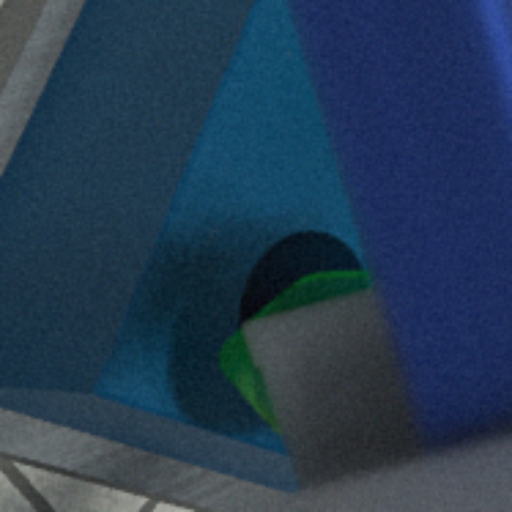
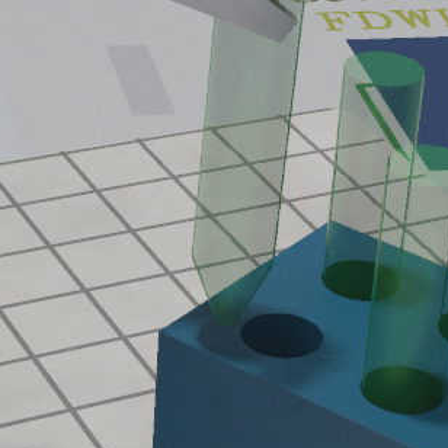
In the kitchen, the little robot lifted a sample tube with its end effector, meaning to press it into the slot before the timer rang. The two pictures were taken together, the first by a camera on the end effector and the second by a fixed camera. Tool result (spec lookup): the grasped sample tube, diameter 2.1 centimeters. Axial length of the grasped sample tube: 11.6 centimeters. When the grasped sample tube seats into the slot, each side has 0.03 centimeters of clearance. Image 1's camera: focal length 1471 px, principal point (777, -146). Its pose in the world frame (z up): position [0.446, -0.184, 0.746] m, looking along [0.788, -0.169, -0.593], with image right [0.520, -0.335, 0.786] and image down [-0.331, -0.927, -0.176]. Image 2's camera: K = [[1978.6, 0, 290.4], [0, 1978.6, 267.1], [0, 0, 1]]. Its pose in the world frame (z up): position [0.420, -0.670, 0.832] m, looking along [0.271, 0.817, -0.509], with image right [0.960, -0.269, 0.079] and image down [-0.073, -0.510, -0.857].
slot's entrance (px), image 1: (306, 307)
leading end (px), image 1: (236, 356)
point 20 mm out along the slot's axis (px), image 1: (394, 308)
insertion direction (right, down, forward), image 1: [-0.79, 0.18, 0.59]
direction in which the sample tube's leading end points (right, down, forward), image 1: [-0.80, 0.19, 0.57]
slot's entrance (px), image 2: (281, 335)
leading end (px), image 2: (226, 320)
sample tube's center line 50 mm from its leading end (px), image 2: (244, 148)
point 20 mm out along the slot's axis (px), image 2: (287, 269)
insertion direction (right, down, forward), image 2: [-0.08, 0.86, 0.51]
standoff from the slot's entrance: 5 mm
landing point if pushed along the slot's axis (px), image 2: (225, 335)
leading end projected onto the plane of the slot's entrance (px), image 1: (217, 355)
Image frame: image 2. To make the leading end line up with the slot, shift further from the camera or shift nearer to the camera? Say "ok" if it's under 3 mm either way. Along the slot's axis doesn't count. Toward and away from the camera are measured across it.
ok
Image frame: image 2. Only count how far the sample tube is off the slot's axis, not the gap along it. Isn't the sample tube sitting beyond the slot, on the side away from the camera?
No
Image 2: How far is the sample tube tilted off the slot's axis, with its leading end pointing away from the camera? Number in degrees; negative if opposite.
-1
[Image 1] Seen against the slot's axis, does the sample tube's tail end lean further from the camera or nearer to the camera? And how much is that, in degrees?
further, 1°
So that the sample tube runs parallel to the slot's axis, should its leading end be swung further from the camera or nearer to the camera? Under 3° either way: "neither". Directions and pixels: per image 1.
neither
